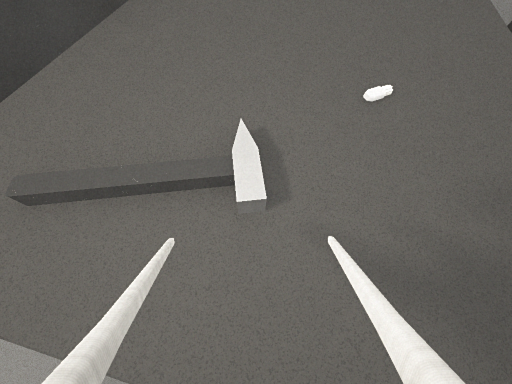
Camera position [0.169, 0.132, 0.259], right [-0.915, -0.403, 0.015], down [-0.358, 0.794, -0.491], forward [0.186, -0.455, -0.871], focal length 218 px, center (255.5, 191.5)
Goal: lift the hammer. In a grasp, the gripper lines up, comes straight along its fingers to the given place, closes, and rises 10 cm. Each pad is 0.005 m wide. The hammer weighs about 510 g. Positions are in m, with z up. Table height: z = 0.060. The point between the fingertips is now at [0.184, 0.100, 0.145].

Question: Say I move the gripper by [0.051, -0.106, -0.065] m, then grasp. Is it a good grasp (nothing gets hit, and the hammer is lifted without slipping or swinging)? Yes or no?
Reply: Yes

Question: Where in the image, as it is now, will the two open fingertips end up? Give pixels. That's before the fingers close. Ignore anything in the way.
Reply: [210, 150] and [288, 149]

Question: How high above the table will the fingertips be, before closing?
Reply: 0.020 m

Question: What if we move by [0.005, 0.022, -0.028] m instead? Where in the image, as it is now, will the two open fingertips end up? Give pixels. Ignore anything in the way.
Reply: [161, 284] and [297, 282]

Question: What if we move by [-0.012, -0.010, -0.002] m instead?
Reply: [204, 234] and [353, 232]

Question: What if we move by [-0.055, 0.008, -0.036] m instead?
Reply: [262, 306] and [394, 303]

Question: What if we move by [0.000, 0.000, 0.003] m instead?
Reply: [172, 239] and [329, 237]

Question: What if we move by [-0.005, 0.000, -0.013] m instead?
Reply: [188, 250] and [328, 249]

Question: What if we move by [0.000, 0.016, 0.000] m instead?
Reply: [155, 270] and [319, 268]

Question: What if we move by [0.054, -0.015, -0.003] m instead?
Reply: [114, 185] and [247, 184]
